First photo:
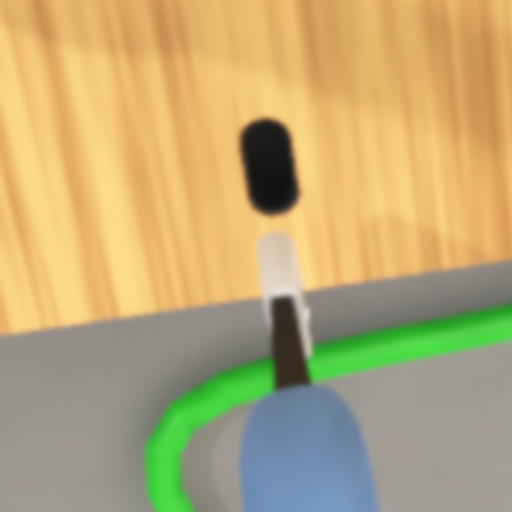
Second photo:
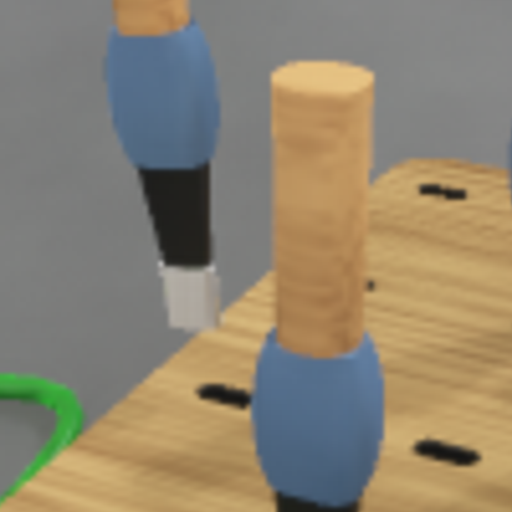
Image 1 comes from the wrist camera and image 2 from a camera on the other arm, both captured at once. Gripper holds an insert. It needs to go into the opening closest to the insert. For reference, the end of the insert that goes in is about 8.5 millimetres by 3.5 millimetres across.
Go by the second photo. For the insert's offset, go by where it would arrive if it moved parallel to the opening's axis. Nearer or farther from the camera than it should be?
farther

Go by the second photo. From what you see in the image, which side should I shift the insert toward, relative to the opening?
The right

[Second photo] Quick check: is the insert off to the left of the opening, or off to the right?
It's off to the left.

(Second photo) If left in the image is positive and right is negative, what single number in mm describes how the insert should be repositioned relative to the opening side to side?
-4 mm

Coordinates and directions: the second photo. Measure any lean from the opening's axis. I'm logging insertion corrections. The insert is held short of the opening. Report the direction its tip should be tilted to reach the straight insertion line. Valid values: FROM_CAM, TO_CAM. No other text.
FROM_CAM

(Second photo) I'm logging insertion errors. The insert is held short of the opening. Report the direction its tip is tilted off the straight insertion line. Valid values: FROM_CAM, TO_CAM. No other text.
TO_CAM

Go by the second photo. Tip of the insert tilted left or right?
Right

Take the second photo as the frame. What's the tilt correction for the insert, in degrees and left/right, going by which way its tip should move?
6° left
